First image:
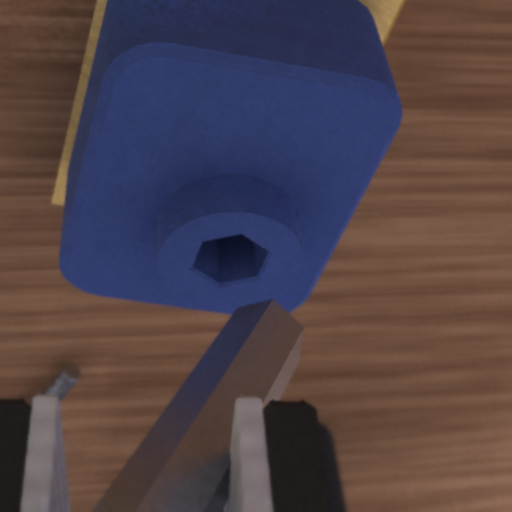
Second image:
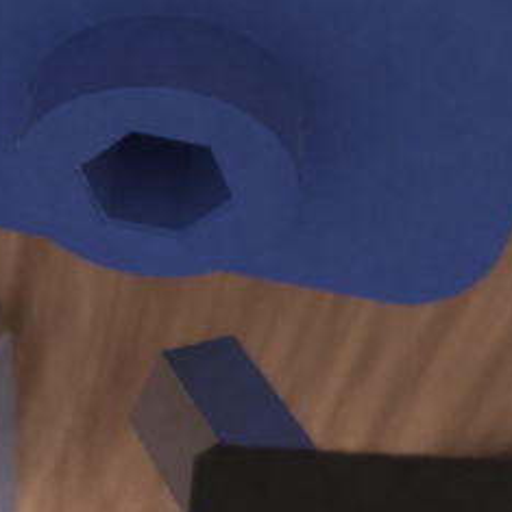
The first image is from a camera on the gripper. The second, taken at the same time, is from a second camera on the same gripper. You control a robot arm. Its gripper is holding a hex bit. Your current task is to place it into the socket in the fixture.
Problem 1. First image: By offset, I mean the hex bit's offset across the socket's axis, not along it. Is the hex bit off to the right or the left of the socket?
It's off to the right.

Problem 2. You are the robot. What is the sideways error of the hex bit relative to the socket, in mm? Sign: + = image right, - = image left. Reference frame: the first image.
+3.1 mm

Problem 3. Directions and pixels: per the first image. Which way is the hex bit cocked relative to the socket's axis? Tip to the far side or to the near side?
far side

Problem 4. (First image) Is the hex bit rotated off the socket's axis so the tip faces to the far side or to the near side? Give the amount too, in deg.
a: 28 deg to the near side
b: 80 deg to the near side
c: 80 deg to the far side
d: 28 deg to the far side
d

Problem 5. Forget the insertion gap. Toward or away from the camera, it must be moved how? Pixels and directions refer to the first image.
Away from the camera

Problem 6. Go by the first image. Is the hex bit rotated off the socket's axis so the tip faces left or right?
right

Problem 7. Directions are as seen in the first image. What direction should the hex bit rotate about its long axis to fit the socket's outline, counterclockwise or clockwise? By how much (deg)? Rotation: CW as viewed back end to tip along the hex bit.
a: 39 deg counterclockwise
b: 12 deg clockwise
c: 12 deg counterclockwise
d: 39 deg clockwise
b

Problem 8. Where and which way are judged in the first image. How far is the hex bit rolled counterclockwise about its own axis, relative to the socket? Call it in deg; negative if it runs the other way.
12
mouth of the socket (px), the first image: (230, 261)
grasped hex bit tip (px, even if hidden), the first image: (269, 332)
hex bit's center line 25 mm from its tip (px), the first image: (168, 497)
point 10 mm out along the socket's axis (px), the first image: (237, 342)
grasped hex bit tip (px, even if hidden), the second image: (197, 396)
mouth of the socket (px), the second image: (156, 186)
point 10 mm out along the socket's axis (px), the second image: (134, 341)
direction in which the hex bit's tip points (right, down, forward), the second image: [-0.42, -0.24, 0.88]
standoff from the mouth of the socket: 11.1 mm
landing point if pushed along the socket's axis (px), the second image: (216, 223)
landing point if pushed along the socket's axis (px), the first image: (258, 241)
